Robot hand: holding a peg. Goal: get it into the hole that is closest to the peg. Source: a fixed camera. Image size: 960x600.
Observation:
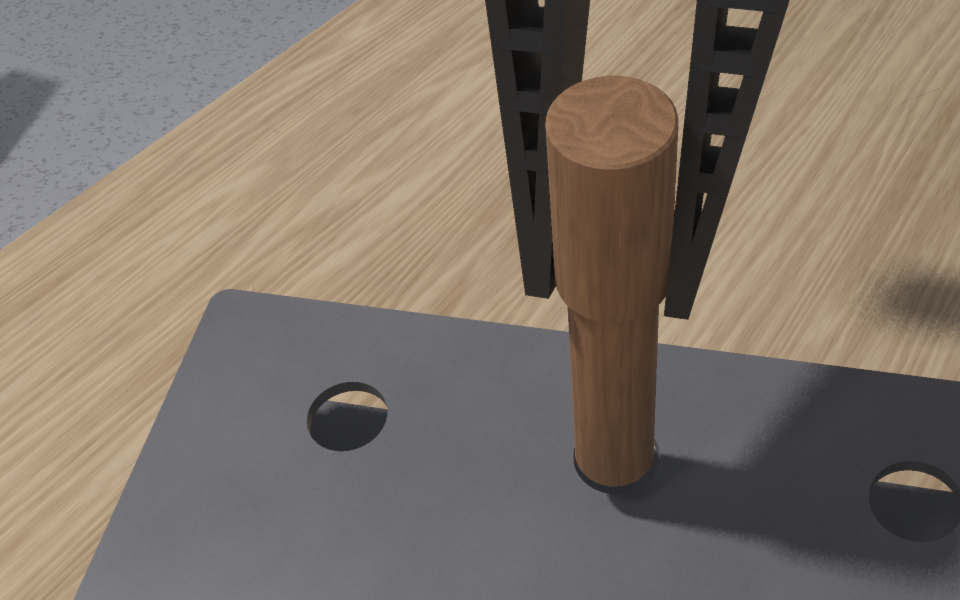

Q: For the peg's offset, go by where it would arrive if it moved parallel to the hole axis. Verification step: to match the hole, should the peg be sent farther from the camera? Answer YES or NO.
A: YES
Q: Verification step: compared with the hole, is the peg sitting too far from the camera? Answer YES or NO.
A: NO
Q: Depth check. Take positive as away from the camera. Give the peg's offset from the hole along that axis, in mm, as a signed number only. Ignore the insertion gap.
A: -6
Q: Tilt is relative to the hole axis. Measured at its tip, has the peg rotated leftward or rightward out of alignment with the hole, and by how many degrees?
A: Leftward, 2°
